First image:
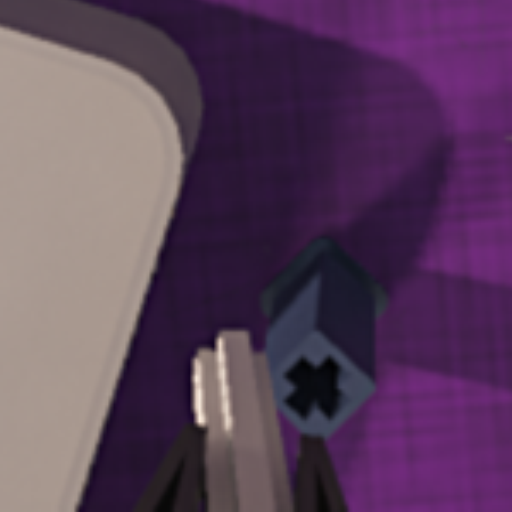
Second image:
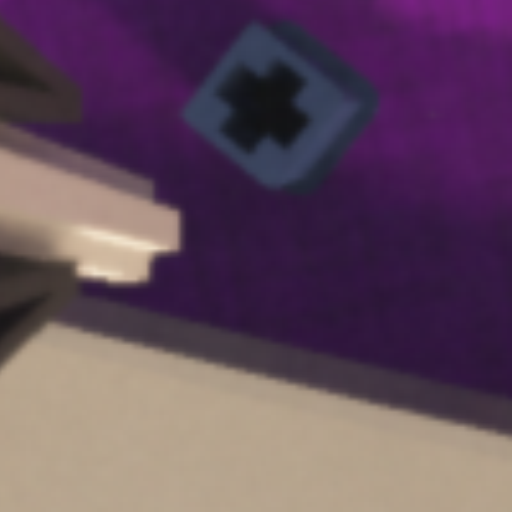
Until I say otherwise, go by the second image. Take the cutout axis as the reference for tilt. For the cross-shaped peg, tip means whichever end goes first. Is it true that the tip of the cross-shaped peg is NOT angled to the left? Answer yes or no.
yes
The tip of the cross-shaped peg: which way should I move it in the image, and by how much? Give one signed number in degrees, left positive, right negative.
5°
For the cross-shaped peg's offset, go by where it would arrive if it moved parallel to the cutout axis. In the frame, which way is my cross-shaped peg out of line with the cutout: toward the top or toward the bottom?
bottom
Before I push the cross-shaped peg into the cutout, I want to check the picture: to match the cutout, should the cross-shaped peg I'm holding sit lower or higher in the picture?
higher
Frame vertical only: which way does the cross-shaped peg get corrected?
Toward the top
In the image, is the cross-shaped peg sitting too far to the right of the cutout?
No
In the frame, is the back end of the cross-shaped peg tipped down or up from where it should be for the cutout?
up
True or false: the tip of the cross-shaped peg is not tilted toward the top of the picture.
True
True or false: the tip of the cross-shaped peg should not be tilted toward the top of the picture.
False
